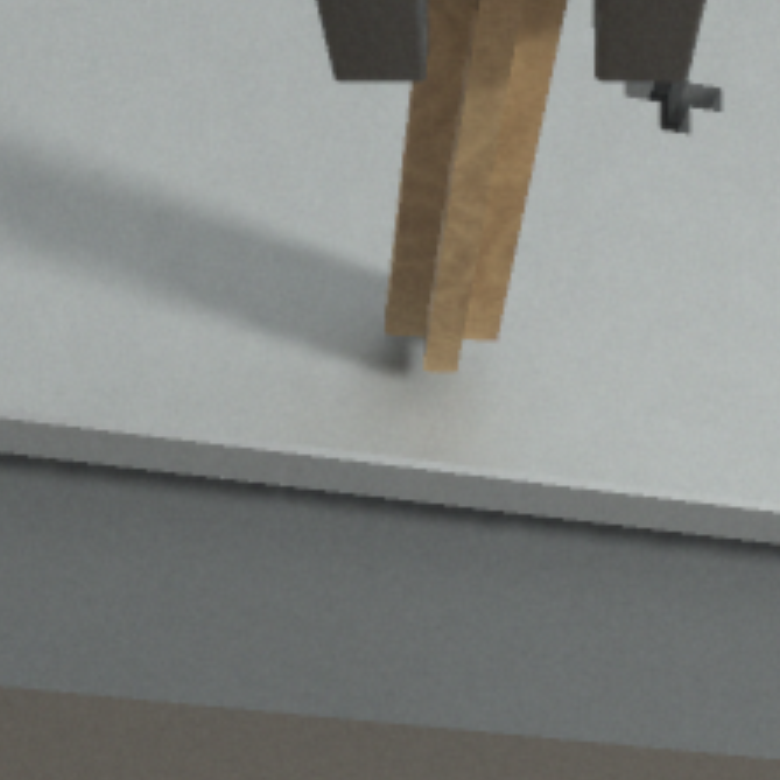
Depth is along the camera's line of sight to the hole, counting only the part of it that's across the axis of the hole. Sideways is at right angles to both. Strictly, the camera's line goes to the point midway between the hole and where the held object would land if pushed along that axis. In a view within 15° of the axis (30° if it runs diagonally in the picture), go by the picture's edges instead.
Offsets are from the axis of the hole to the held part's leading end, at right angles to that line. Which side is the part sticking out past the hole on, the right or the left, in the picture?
left
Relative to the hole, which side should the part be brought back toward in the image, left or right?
Right
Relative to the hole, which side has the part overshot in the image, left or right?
Left
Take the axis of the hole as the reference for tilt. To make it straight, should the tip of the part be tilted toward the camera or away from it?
The tip should be tilted 3° toward the camera.
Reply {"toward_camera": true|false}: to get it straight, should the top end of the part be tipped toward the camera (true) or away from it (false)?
{"toward_camera": false}
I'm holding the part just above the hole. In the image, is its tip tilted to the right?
Yes
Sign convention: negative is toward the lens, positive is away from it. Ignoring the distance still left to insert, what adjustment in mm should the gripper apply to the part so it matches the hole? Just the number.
28
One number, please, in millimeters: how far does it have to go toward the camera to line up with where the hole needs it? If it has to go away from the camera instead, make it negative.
-28 mm
